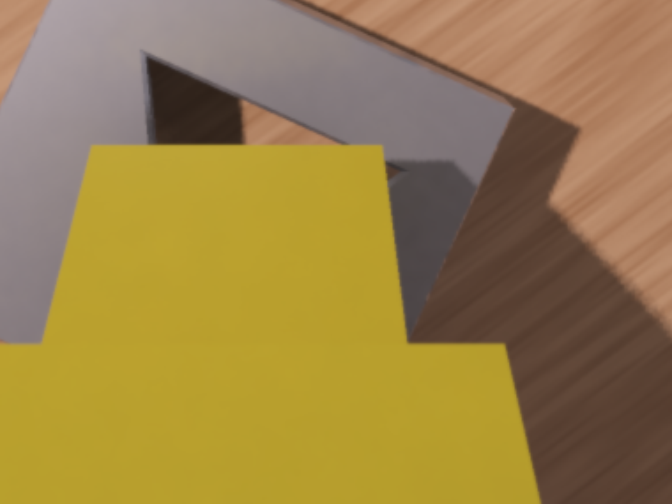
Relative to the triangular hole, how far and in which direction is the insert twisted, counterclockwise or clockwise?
It's twisted 25.6° counterclockwise.
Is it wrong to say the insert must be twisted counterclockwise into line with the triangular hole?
Yes
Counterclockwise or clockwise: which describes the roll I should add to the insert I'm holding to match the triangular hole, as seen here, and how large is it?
Clockwise, 25.6°.
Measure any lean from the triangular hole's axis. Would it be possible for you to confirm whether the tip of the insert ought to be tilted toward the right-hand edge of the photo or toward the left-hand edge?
It ought to be tilted toward the left-hand edge.
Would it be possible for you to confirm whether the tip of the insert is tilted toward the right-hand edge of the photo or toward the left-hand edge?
It is tilted toward the right-hand edge.
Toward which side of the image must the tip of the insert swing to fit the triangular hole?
Left
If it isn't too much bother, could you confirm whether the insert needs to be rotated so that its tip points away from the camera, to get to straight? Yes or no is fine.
Yes
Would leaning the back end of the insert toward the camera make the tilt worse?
No
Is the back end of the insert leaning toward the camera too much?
No
